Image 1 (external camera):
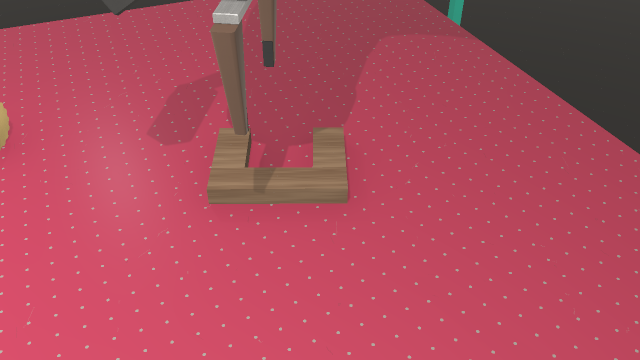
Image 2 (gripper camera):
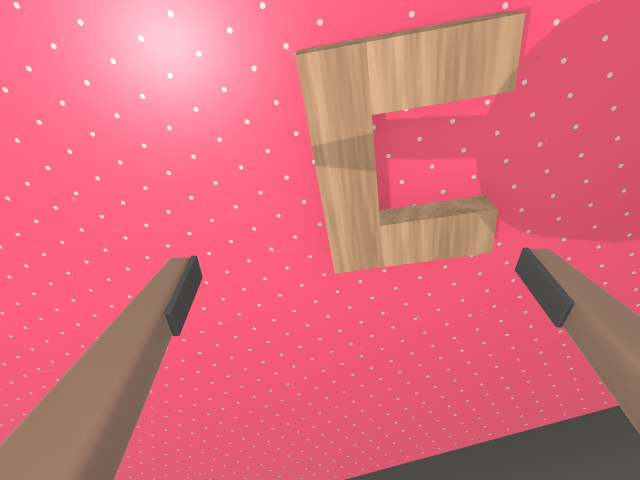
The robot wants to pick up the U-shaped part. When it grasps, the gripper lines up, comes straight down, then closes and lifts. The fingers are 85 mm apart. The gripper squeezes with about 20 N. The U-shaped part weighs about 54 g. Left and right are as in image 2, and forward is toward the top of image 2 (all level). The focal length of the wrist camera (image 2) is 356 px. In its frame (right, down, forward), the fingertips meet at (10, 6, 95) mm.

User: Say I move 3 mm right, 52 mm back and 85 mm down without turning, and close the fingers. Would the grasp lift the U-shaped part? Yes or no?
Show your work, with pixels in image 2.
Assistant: Open fingertips: (265, 242) and (421, 238)
Their height above the table: 5 mm
Way in: a finger hits the U-shaped part at (429, 243).
Answer: No

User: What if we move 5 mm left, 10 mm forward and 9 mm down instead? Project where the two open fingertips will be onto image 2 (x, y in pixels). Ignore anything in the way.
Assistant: (184, 216) and (496, 209)

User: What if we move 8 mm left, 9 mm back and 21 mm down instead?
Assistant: (196, 246) and (454, 239)

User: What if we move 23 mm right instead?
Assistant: (285, 265) and (602, 257)
